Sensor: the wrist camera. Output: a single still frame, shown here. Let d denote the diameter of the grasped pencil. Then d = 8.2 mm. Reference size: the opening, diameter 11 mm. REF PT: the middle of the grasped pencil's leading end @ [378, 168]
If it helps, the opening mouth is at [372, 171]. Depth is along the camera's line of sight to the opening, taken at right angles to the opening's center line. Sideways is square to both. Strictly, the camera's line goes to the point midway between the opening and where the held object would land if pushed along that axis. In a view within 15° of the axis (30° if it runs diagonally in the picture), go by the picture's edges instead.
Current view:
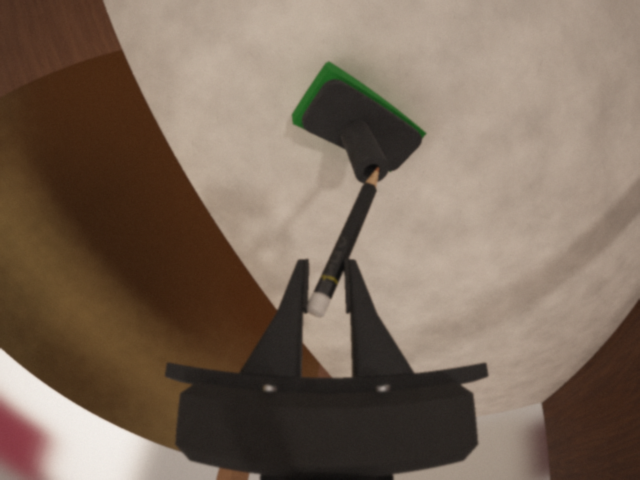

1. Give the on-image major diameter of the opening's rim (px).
18 px

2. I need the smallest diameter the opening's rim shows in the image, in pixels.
14 px

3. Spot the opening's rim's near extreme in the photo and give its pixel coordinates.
[369, 164]

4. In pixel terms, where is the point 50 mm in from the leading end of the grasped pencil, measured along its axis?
[346, 241]

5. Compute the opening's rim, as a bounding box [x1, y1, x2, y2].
[363, 164, 381, 178]

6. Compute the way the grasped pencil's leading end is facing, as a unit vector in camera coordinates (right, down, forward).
[0.39, -0.80, 0.46]

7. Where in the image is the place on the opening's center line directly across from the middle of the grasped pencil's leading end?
[377, 182]

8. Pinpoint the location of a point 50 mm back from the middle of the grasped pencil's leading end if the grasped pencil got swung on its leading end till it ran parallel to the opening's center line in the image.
[409, 239]

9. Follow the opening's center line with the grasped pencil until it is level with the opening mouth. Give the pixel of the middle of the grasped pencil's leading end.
[373, 157]

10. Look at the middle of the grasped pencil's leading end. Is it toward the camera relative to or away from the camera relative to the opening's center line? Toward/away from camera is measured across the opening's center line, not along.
Toward

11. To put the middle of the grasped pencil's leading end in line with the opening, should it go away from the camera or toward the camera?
Away

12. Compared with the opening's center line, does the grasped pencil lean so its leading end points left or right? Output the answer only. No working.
Right

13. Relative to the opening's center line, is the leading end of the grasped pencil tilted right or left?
Right
